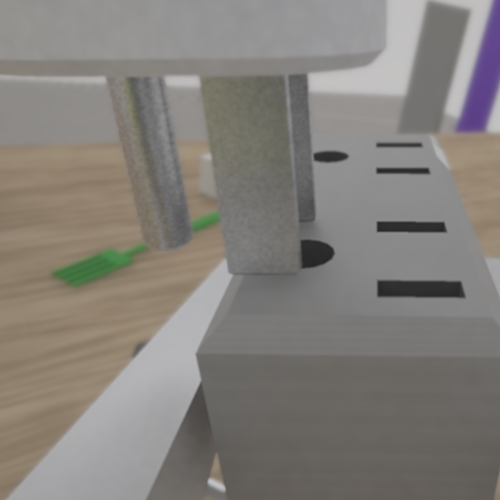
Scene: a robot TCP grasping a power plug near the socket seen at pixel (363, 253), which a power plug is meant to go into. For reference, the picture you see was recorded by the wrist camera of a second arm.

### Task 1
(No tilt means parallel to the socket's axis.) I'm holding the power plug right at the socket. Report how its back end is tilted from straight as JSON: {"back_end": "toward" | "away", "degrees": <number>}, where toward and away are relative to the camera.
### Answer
{"back_end": "away", "degrees": 3}
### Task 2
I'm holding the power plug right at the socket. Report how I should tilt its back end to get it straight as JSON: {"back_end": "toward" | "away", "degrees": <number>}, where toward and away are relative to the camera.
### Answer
{"back_end": "toward", "degrees": 3}
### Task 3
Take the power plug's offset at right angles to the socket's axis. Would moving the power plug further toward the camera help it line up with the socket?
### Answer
Yes
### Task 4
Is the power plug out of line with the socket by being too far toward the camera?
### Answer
No
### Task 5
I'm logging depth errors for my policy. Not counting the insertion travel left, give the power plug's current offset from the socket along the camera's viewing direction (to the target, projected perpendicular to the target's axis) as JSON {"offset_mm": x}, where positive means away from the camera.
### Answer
{"offset_mm": 3.4}
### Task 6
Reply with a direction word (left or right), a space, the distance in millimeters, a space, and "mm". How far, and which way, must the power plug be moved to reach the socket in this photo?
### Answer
right 13.3 mm
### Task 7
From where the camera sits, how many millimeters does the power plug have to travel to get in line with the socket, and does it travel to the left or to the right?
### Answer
13.3 mm, to the right
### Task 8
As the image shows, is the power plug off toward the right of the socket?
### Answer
No
